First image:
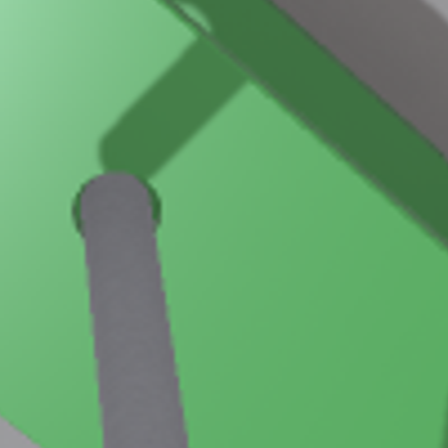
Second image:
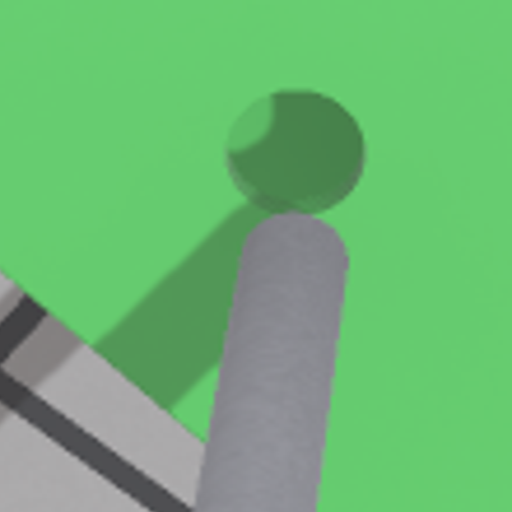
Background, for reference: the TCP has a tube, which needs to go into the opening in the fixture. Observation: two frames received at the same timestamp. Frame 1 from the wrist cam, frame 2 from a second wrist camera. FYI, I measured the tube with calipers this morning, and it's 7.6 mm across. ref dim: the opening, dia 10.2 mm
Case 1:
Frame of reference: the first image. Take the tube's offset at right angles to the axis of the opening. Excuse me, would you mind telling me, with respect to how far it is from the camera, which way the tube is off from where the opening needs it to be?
Too near the camera

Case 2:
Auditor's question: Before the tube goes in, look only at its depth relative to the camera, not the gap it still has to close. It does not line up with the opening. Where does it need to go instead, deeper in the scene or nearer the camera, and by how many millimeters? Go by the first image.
Deeper in the scene, 4.9 mm

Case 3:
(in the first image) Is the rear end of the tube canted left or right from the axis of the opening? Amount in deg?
Right, 4.1°

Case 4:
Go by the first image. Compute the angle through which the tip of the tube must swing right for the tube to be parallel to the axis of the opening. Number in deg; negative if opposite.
4.1

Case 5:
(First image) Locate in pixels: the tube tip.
(115, 203)

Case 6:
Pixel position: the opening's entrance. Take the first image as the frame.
(117, 211)

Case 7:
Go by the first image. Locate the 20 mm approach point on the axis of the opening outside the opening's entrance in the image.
(114, 296)

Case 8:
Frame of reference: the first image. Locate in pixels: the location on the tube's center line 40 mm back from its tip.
(139, 390)

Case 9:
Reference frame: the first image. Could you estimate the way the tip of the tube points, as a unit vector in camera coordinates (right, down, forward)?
[-0.11, -0.41, 0.90]

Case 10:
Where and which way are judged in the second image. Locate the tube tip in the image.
(294, 260)

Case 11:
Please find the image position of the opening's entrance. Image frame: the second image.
(295, 153)

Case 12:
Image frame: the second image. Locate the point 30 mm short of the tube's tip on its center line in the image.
(261, 470)

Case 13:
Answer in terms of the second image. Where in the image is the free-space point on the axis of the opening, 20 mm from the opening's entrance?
(295, 277)

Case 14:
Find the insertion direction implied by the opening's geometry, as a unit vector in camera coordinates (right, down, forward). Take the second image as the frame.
[0.01, -0.42, 0.91]

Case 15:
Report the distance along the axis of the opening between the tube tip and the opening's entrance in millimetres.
7.6 mm

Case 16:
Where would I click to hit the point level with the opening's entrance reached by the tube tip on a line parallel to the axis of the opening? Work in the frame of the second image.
(294, 214)

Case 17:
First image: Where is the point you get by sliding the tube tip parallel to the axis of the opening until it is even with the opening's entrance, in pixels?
(116, 173)

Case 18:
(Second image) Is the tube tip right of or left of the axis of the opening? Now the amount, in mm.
Left, 0.1 mm
